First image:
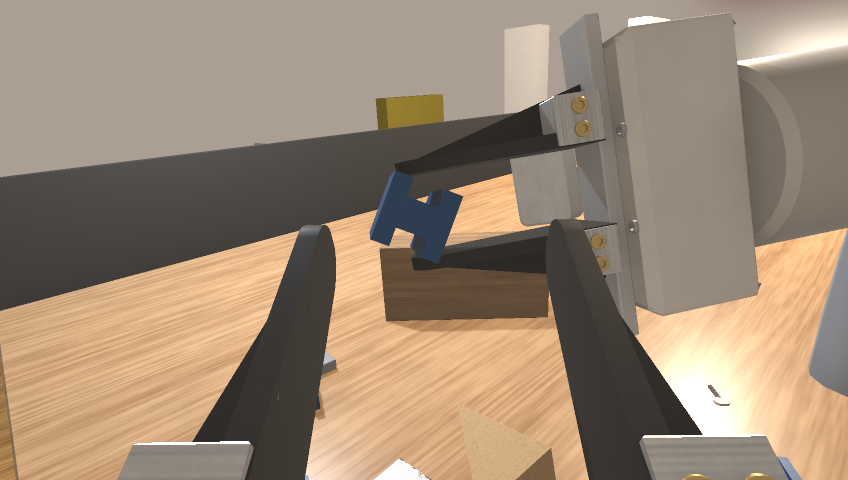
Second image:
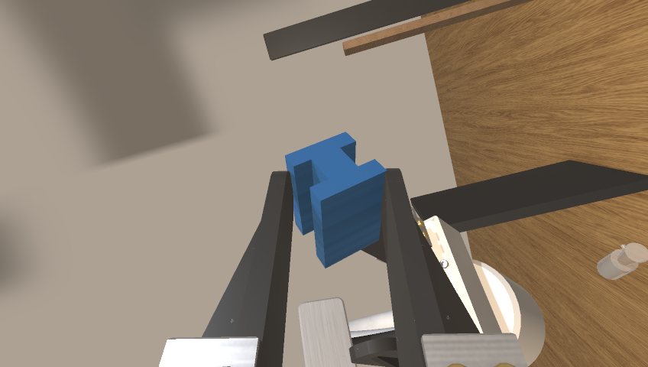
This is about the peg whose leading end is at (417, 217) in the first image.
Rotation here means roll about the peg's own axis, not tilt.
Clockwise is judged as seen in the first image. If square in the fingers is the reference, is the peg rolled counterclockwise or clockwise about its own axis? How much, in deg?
clockwise, 30°
